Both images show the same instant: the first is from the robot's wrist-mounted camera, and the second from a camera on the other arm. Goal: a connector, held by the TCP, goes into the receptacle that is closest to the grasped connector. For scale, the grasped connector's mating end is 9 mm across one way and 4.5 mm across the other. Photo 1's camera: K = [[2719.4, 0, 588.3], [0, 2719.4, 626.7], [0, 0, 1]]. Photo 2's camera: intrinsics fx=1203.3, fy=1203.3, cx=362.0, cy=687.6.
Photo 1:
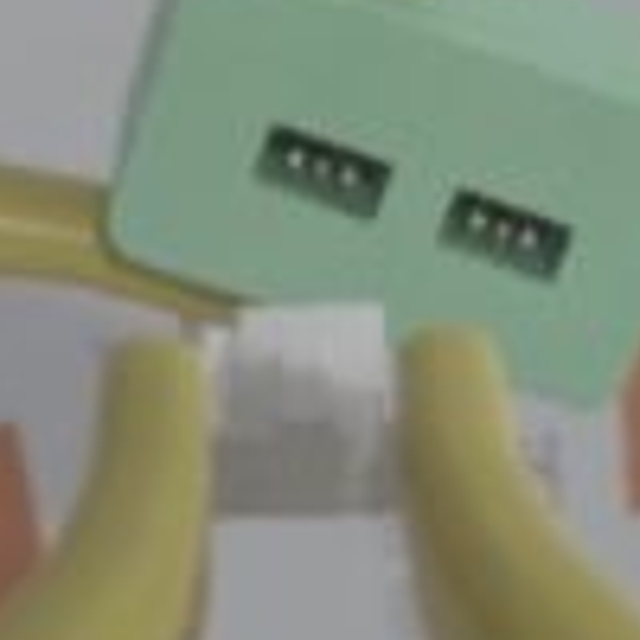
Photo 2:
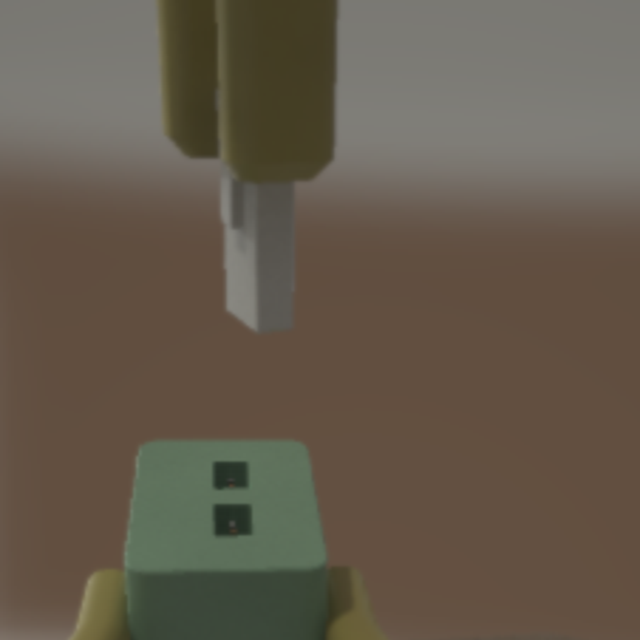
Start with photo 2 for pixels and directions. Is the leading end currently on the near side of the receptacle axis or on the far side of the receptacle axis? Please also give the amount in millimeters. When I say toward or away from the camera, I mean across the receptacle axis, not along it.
0.0 mm

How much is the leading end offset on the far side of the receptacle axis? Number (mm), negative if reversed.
0.0

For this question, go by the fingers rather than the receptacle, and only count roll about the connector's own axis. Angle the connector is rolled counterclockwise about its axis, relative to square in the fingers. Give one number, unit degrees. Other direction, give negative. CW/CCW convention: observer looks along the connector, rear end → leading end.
0

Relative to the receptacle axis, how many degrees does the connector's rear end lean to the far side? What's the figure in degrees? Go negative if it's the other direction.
-2

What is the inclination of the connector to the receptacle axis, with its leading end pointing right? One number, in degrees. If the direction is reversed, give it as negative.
0

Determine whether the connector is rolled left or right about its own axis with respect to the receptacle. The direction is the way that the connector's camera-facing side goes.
Right
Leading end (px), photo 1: [310, 337]
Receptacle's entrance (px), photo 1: [323, 173]
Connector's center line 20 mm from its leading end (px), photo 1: [305, 458]
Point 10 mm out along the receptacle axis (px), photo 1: [325, 218]
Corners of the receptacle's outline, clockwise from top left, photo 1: [271, 120], [395, 164], [373, 225], [249, 182]
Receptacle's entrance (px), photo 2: [232, 519]
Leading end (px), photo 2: [259, 320]
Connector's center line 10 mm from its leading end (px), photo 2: [258, 227]
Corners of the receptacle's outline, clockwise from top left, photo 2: [213, 504], [251, 503], [253, 535], [213, 536]
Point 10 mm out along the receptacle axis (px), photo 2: [231, 441]
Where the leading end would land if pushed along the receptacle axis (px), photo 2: [261, 519]
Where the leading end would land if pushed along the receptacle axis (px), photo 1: [306, 217]

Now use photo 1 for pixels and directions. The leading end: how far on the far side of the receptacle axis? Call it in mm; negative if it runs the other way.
3.2

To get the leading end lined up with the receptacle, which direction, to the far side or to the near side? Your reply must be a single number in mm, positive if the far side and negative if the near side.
-3.2
